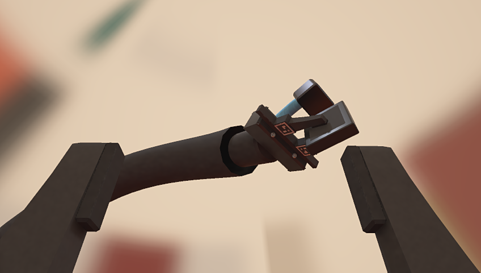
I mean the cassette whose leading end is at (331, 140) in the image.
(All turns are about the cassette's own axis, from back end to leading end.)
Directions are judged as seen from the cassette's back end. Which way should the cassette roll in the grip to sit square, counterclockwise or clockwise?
clockwise
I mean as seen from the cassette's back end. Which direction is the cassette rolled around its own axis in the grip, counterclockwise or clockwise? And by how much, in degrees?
counterclockwise, 7.1°
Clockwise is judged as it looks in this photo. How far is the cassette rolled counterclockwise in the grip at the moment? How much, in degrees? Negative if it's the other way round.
-7.1
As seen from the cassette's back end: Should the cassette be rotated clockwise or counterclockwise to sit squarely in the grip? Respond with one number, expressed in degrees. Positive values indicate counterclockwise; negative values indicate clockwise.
-7.1
